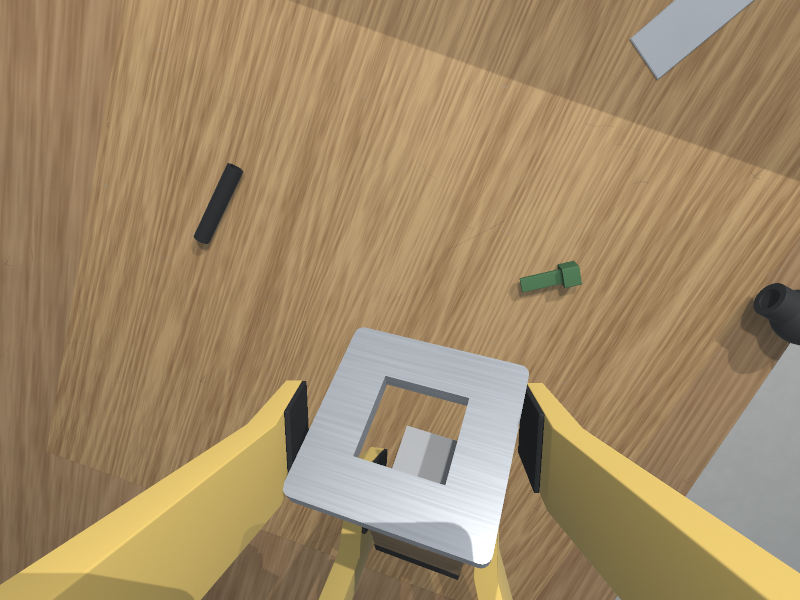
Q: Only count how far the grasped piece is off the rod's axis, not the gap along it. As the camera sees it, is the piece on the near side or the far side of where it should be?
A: the far side
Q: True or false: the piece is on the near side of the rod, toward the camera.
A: False
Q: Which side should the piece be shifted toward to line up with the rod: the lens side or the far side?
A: the lens side
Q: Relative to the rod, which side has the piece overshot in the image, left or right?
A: Left
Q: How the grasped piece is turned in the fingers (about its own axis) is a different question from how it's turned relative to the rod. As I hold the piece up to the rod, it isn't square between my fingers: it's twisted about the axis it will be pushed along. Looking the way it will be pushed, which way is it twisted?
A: Clockwise
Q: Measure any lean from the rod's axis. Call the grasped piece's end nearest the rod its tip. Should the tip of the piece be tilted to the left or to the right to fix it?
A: The tip should be tilted to the left.
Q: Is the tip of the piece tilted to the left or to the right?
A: The tip is tilted to the right.
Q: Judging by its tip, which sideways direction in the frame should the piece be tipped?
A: Left
